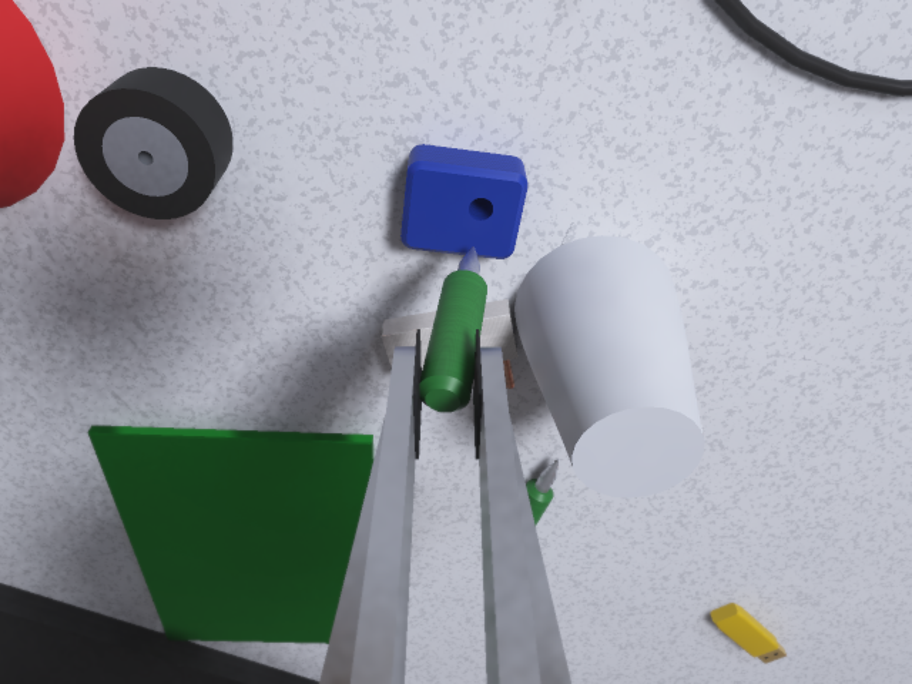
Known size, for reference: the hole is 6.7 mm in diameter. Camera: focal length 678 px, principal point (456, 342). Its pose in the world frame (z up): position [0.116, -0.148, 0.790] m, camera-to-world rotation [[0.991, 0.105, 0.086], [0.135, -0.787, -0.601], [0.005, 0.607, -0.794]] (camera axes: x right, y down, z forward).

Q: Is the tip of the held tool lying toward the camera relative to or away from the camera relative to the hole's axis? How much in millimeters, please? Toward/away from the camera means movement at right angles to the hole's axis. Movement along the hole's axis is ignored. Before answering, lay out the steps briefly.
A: Leading end at (473, 247), hole at (480, 209)
Gap along the axis ≈ 3.9 mm
Pushed straight in, it lands at (472, 240)
Its miss has a component of 30.9 px away from the camera
Scale that way ≈ 3.28 px/mm
Offset = 30.9 / 3.28 = 9.4 mm
Answer: away, 9.4 mm
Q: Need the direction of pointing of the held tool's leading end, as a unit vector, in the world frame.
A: [0.12, 0.11, -0.99]
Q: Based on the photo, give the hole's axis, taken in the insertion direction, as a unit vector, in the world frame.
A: [0.00, 0.00, -1.00]
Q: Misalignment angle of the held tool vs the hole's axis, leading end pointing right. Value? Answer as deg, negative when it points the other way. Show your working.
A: Leading end at (473, 247)
50 mm back along its center line: (447, 377)
If it were straight, that would be at (479, 363)
The difference has a component of 33.1 px left
At about 4.6 px/mm, that's 33.1 / 4.6 = 7.2 mm
Its back end leans asin(7.2 / 50) = 8° that way, so its leading end points right
Answer: 8
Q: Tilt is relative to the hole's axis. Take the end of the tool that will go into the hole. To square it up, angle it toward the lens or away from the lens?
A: Away from the lens
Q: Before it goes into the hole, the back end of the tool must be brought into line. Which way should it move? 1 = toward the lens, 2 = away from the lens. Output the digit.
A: 1
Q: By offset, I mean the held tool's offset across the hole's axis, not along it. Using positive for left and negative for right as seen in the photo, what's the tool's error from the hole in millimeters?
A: +2.8 mm
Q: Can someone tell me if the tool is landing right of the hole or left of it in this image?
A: It's landing left of it.
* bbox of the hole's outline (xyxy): [468, 197, 493, 220]
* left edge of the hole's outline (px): (468, 210)
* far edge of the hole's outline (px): (481, 220)
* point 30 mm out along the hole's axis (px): (485, 267)
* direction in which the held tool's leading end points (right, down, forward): [0.13, -0.67, 0.73]
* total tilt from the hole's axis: 9°
